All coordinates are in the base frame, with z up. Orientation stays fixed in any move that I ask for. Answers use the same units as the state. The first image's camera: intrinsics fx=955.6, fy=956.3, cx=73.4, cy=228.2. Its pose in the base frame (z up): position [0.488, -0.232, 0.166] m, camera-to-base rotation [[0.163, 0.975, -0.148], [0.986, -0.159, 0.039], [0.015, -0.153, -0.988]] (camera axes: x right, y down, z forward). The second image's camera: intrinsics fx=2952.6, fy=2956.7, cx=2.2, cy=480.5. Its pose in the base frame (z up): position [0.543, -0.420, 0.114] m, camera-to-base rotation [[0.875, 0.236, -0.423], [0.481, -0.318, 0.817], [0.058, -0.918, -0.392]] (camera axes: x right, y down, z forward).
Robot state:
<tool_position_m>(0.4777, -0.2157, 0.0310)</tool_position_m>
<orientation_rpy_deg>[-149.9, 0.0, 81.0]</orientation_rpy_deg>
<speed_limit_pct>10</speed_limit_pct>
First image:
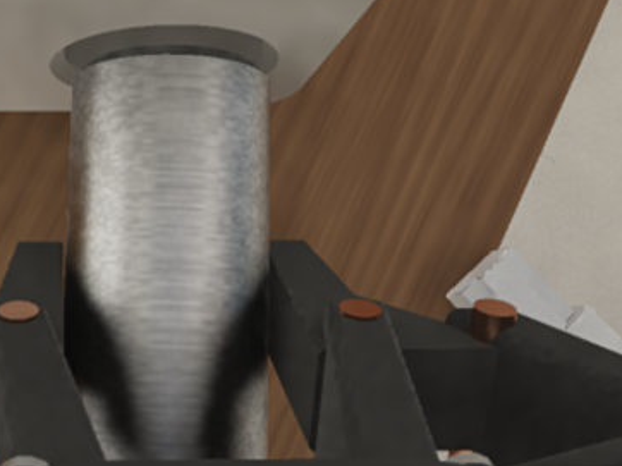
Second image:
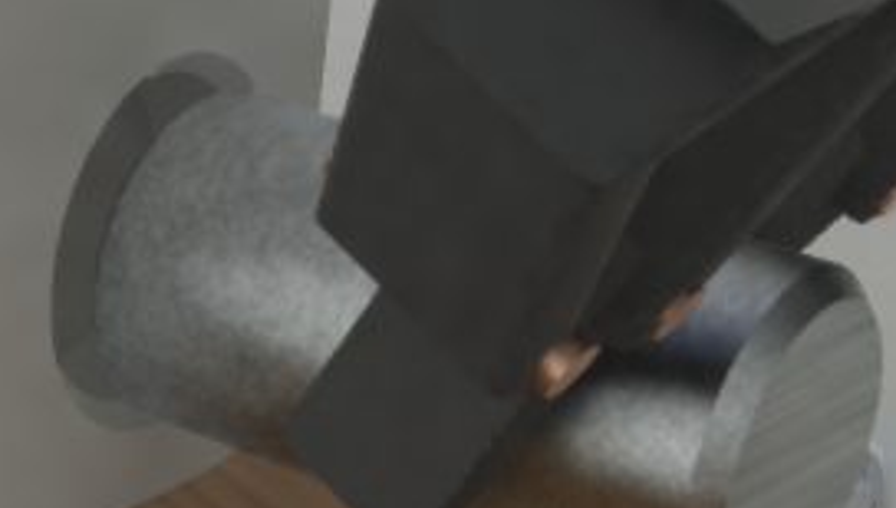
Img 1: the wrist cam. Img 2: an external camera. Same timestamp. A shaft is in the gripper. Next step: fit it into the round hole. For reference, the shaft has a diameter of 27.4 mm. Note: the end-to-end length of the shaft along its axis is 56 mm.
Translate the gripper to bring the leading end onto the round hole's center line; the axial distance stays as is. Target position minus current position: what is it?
(-0.0002, -0.0012, 0.0005)
